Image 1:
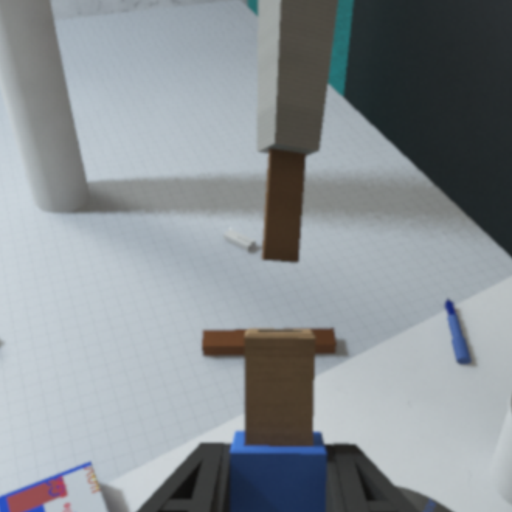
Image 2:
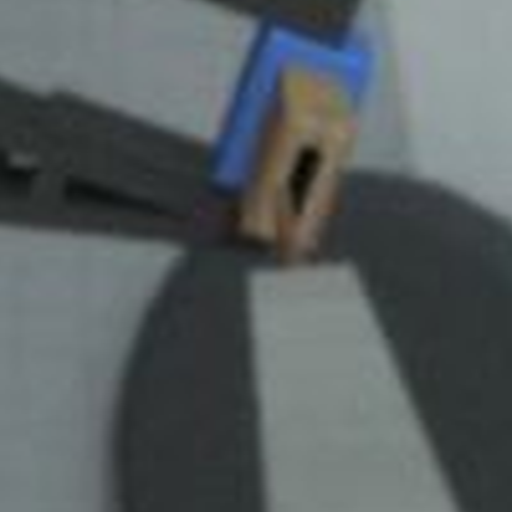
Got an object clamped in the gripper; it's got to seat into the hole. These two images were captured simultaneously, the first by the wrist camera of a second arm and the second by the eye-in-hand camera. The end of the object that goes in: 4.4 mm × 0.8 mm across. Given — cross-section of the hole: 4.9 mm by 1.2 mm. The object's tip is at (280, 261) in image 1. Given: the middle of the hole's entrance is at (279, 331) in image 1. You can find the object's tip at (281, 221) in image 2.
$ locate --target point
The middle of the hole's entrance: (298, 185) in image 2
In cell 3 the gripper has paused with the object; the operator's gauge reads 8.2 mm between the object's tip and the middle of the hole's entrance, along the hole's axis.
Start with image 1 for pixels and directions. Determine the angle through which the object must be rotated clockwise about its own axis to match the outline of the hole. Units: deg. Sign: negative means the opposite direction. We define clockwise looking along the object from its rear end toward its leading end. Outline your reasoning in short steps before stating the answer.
Across its leading end, its midline runs from (262, 259) to (297, 263)
Matched to the hole, that would run from (260, 260) to (299, 262)
So it's rolled about 23° counterclockwise
So: +23
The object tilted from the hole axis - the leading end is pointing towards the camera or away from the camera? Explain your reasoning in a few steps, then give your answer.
Leading end at (280, 261)
20 mm back along its center line: (292, 82)
If it were straight, that would be at (282, 77)
The difference has a component of 4.3 px away from the camera
At about 2.19 px/mm, that's 4.3 / 2.19 = 2.0 mm
Its rear end leans asin(2.0 / 20) = 6° that way, so its leading end points towards the camera
So: towards
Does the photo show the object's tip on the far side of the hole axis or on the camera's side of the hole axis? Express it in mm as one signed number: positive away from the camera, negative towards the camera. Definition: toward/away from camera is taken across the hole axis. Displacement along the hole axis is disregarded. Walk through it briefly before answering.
Image 1: leading end at (280, 261), hole at (279, 331)
Image 2: leading end at (281, 221), hole at (298, 185)
Let g be the gap along the axis, d the offset away from image 1's camera, and s the offset to the right in image 1
s ≈ 0.0 mm
In image 1 it looks 7.9 mm out along the axis: 0.99 g + 0.16 d = 7.9
In image 2 it looks -1.1 mm across the axis (right is positive): 0.91 d - 0.41 s = -1.1
Solving: g = 8.2 mm, d = -1.2 mm
So: -1.2
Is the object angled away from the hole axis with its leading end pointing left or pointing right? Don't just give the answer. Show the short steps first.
Leading end at (280, 261)
20 mm back along its center line: (292, 82)
If it were straight, that would be at (282, 77)
The difference has a component of 9.8 px right
At about 9.06 px/mm, that's 9.8 / 9.06 = 1.1 mm
Its rear end leans asin(1.1 / 20) = 3° that way, so its leading end points left
So: left
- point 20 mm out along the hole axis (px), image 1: (281, 156)
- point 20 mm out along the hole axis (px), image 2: (307, 302)
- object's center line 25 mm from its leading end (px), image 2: (330, 438)
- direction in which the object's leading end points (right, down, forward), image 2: [-0.12, -0.39, 0.91]
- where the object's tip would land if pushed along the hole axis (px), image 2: (279, 178)
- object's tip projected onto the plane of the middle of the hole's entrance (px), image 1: (279, 332)
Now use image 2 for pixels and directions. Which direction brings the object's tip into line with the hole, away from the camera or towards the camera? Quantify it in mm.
away, 0.5 mm
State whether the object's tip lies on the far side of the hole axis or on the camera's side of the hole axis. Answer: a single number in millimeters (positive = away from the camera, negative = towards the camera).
-0.5
